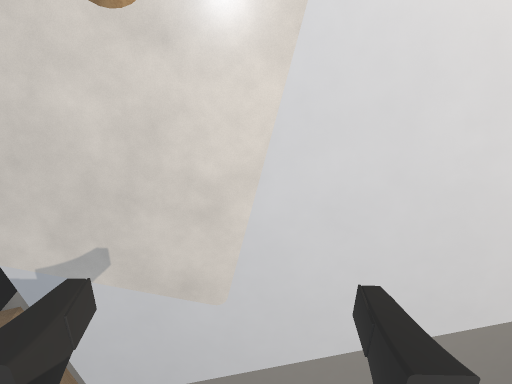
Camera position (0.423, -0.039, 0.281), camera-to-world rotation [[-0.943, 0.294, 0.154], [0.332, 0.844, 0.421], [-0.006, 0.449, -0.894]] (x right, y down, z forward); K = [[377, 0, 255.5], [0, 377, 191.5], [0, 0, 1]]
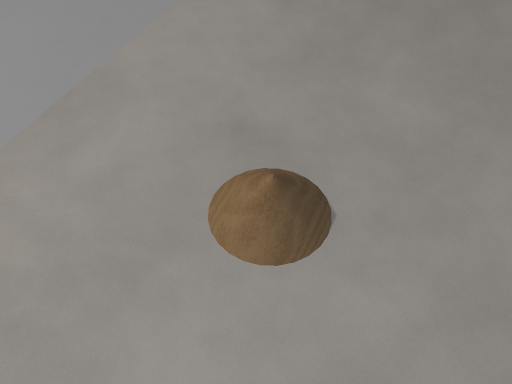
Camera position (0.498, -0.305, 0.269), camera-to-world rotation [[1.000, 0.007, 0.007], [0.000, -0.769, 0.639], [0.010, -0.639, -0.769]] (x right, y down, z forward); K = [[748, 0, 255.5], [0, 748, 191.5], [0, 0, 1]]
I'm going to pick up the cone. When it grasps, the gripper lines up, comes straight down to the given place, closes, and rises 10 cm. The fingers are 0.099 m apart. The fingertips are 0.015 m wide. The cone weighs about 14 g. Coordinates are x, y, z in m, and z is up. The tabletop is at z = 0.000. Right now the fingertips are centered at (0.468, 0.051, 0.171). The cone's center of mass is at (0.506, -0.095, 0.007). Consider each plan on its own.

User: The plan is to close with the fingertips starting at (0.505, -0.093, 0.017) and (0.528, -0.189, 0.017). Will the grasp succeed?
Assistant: No.

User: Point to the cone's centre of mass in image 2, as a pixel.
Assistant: (270, 204)

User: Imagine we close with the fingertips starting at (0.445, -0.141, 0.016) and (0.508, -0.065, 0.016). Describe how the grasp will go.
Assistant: A finger catches its edge, and pushes it aside.
